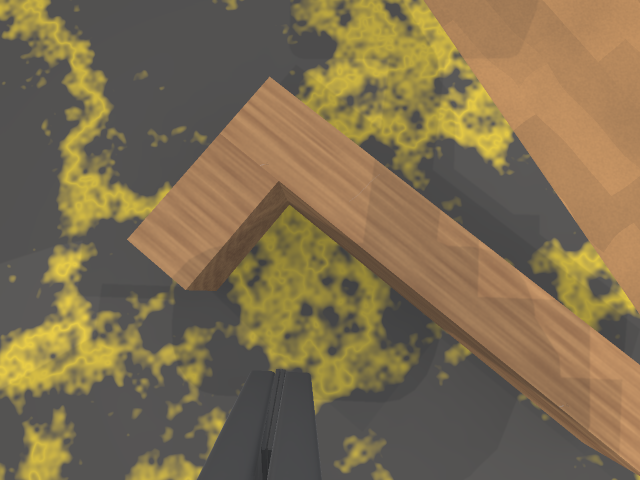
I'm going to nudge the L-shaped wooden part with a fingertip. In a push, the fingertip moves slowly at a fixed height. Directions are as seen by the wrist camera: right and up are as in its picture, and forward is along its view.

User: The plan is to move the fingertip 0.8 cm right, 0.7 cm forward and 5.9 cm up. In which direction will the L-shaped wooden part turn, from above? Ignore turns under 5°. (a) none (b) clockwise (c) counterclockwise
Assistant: b

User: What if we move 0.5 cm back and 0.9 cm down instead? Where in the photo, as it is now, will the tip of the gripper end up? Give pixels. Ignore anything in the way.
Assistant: [279, 441]

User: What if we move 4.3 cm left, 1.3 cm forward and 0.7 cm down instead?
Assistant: [115, 402]
